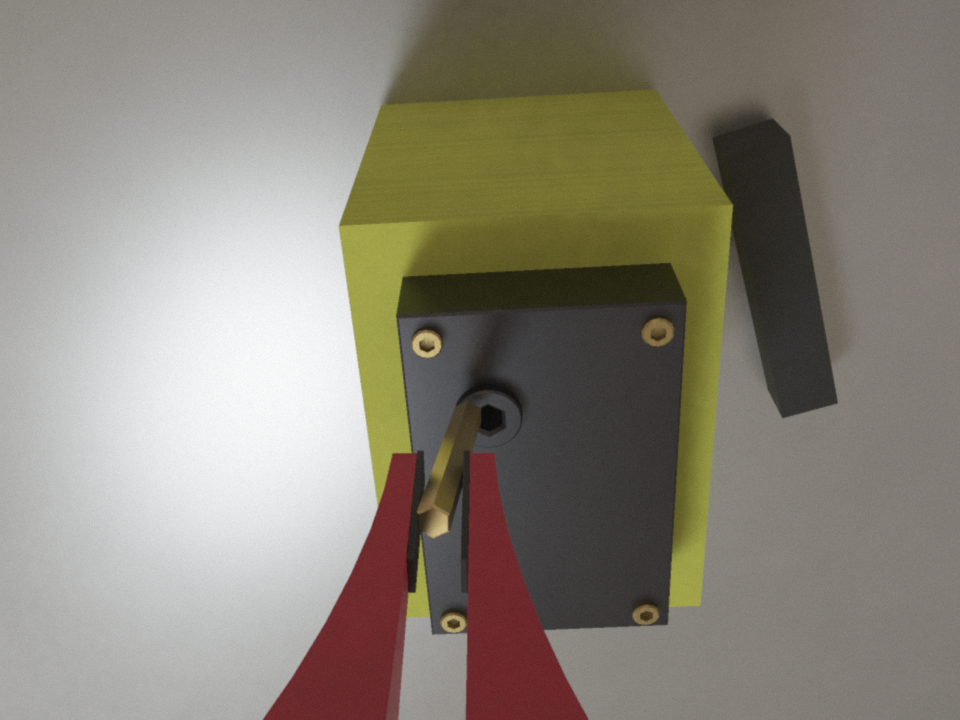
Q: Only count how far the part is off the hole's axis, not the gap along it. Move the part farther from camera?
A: Yes
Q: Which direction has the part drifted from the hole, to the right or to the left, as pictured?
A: It has drifted to the left.
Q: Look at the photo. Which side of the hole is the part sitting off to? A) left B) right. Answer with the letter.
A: A
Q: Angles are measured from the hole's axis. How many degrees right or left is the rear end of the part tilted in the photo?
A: 6° left.
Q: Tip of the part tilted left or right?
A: Right
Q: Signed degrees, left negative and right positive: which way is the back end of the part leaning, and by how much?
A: -6°
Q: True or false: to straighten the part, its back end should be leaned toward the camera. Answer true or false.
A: false
